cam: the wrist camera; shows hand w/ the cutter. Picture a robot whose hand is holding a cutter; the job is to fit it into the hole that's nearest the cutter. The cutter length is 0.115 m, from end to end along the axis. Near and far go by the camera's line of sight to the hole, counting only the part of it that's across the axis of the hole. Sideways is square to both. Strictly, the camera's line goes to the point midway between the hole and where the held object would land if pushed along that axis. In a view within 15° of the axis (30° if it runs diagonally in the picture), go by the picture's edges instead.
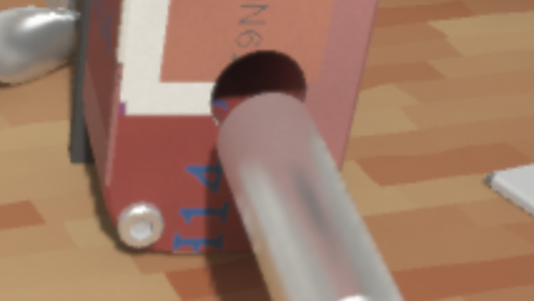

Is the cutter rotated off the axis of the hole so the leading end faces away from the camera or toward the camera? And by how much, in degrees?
0.0 degrees
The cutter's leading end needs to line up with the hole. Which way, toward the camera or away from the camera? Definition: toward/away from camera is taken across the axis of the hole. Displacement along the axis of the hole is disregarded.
Toward
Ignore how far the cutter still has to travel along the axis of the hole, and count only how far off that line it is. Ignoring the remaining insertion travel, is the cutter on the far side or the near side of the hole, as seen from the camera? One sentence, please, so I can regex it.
It is on the far side.
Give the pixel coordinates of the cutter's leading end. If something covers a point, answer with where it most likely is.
(263, 134)
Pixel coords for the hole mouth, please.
(258, 96)
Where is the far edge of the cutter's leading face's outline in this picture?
(277, 164)
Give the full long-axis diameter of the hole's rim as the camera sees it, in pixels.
102 px
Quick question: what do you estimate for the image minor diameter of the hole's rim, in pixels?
85 px
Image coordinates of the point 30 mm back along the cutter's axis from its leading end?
(313, 249)
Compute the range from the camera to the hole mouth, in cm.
21.2 cm
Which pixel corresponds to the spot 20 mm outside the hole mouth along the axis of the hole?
(289, 165)
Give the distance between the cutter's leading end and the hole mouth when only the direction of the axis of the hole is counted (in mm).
6.5 mm
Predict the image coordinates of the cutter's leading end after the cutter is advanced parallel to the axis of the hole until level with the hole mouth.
(254, 112)
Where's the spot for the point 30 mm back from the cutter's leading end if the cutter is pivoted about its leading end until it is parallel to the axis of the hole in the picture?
(313, 249)
